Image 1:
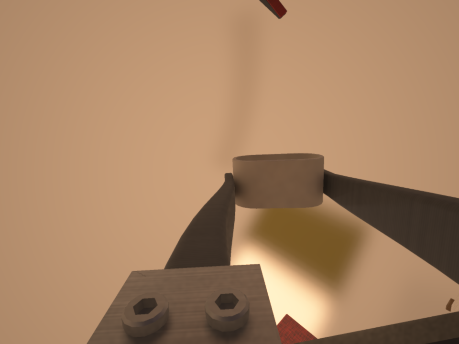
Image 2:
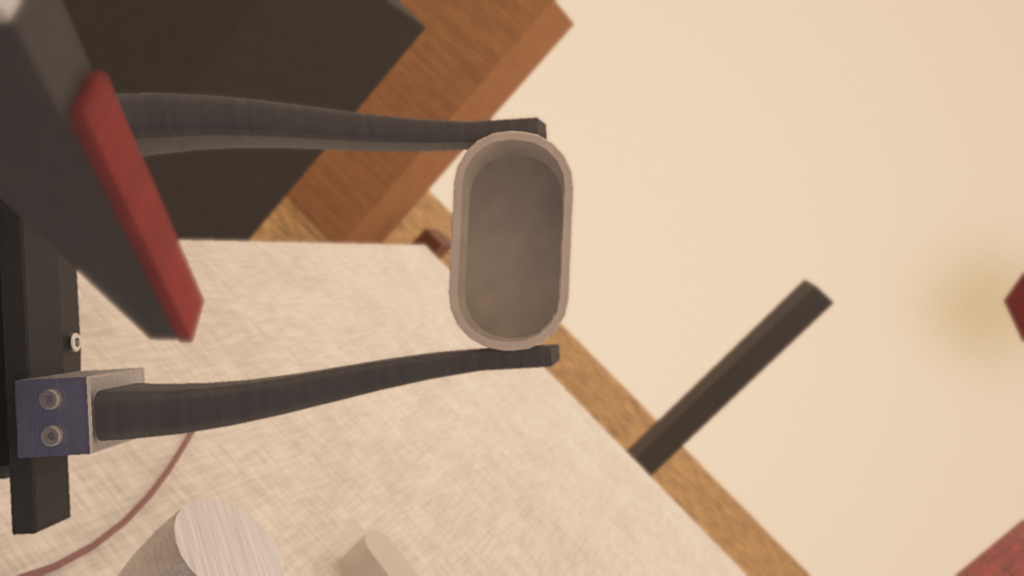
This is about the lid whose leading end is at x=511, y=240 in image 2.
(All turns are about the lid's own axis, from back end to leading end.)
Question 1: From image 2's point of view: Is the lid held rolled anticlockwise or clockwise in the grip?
Clockwise
